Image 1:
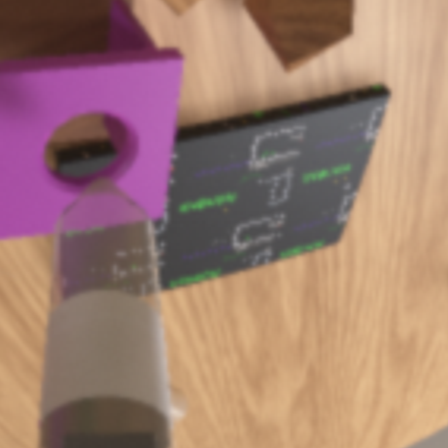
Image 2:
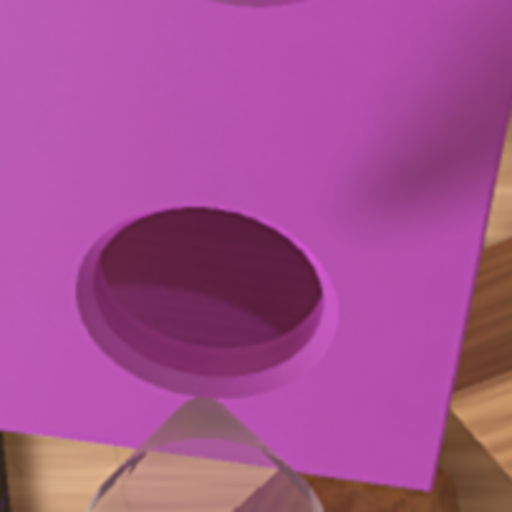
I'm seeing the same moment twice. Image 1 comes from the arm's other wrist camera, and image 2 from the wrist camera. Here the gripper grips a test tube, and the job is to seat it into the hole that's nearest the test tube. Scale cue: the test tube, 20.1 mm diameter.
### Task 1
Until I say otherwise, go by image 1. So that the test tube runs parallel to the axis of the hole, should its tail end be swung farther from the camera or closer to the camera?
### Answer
farther

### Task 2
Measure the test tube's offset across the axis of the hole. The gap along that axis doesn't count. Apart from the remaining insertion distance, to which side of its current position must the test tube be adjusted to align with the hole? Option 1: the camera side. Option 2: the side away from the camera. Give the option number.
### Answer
2

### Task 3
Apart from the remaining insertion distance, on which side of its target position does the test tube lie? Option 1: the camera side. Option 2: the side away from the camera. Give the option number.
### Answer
1

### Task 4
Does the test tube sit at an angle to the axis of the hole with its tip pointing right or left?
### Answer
right
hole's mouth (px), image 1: (89, 153)
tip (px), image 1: (103, 186)
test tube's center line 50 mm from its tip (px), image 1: (104, 342)
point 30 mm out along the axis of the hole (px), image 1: (126, 235)
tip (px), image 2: (202, 421)
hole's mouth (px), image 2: (206, 305)
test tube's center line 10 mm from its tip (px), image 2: (203, 488)
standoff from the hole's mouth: 14.8 mm
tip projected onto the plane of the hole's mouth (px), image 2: (221, 302)
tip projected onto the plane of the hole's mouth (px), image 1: (86, 149)

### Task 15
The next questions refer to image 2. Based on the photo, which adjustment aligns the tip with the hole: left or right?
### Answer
left

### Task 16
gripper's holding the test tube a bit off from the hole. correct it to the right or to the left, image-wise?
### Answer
to the left

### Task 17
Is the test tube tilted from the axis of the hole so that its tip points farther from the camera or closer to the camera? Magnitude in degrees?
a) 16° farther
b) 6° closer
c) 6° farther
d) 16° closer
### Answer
a

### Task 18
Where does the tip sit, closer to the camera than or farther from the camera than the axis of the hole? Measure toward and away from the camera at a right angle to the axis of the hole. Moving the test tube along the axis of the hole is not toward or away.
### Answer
closer

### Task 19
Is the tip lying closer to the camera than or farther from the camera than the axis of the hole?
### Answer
closer
